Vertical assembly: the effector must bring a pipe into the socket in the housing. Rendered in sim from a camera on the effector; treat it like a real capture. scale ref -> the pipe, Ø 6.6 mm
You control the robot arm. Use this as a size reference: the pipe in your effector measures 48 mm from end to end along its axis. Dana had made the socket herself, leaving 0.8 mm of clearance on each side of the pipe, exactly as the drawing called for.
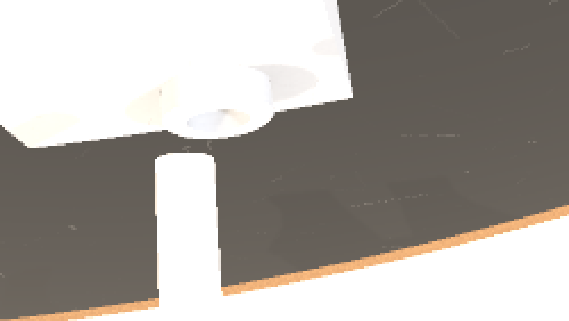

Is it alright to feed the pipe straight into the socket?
No. Tilt the pipe's rear end 3° right, pivoting on its tip. Move the pipe 4 mm right and 12 mm farther from the camera. Then push it straight in.
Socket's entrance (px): (218, 121)
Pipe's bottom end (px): (184, 161)
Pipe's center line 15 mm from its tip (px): (190, 290)
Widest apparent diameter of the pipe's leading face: 59 px
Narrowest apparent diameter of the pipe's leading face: 18 px
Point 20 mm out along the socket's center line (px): (235, 273)
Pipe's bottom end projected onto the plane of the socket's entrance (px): (178, 88)
